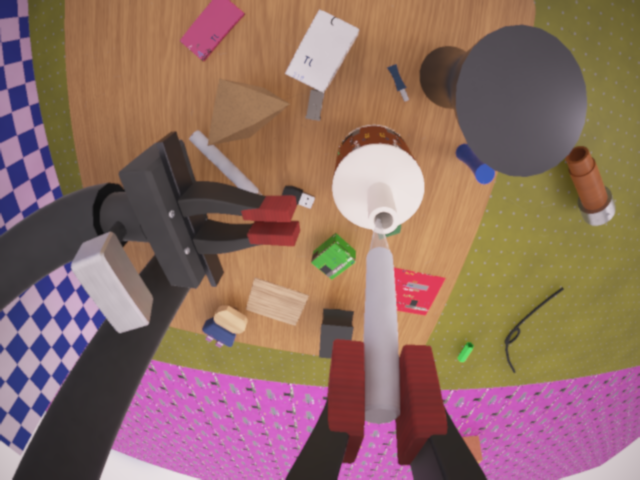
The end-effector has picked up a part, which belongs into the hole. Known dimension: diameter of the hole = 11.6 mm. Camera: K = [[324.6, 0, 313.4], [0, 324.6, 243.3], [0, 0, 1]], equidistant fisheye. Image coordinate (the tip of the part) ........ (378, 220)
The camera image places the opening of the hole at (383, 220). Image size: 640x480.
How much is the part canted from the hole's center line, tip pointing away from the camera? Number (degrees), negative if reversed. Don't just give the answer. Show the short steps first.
If it were straight, the part would be seen about 29° from end-on
It's seen about 29° from end-on
Its rear end leans 29 - 29 = 0°
So: 0
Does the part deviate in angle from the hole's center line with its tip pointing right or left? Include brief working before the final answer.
Tip at (378, 220)
50 mm back along its center line: (380, 276)
If it were straight, that would be at (384, 277)
The difference has a component of 4.3 px left
At about 2.34 px/mm, that's 4.3 / 2.34 = 1.8 mm
Its rear end leans asin(1.8 / 50) = 2° that way, so its tip points right
So: right
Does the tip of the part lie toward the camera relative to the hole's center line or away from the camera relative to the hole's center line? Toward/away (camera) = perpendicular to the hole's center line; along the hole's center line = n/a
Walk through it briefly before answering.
Tip at (378, 220), hole at (383, 220)
Gap along the axis ≈ 2.6 mm
Pushed straight in, it lands at (377, 217)
Its miss has a component of 3.6 px toward the camera
Scale that way ≈ 1.56 px/mm
Offset = 3.6 / 1.56 = 2.3 mm
So: toward
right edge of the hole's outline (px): (393, 219)
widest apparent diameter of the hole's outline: 20 px
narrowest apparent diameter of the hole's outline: 18 px
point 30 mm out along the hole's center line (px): (387, 250)
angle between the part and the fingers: 6°
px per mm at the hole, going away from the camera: 1.5
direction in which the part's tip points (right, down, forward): [0.15, -0.54, 0.83]
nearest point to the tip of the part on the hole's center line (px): (383, 223)
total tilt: 2°
